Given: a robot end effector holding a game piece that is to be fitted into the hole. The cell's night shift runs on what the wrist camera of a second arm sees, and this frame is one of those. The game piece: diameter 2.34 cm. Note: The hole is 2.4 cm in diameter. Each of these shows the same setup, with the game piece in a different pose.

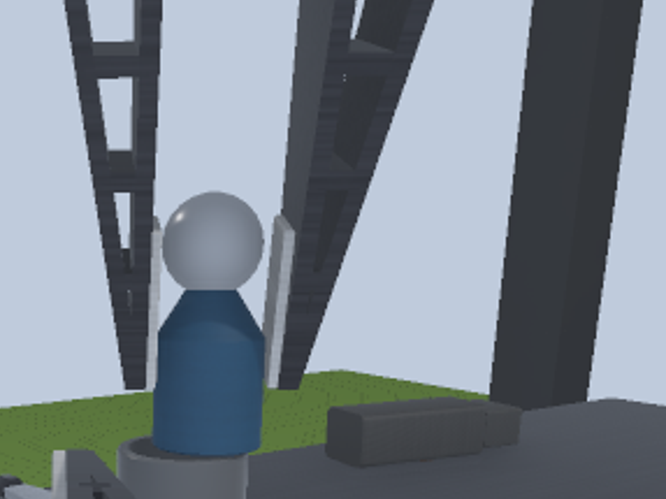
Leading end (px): [206, 445]
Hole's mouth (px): [182, 446]
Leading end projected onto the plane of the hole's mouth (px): [205, 447]

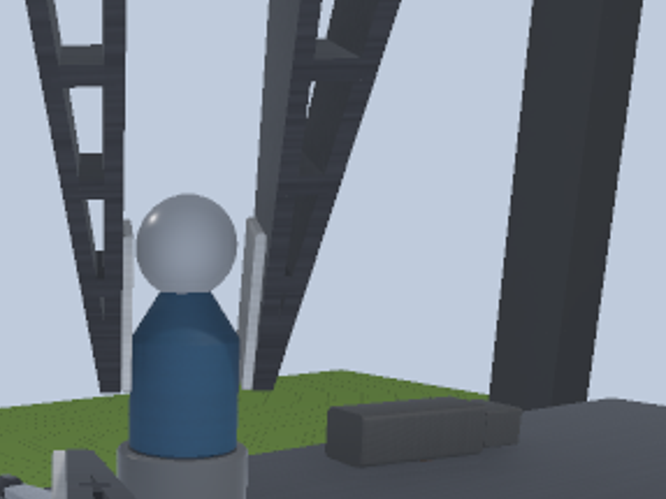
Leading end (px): [182, 446]
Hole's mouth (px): [182, 446]
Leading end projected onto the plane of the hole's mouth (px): [182, 446]

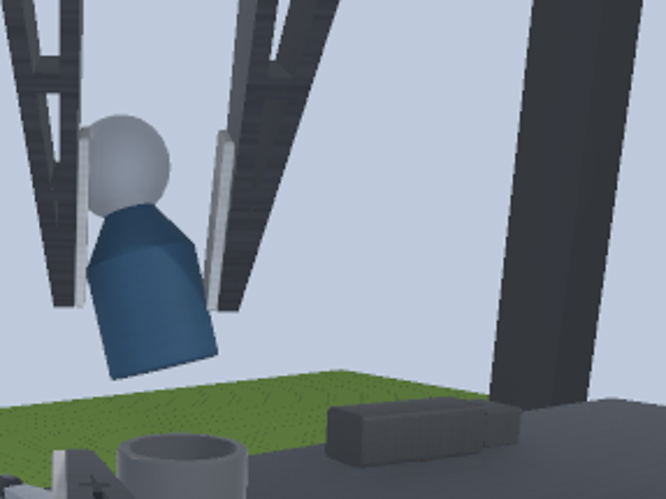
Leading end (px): [164, 368]
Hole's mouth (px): [182, 446]
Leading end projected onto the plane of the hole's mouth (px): [163, 449]
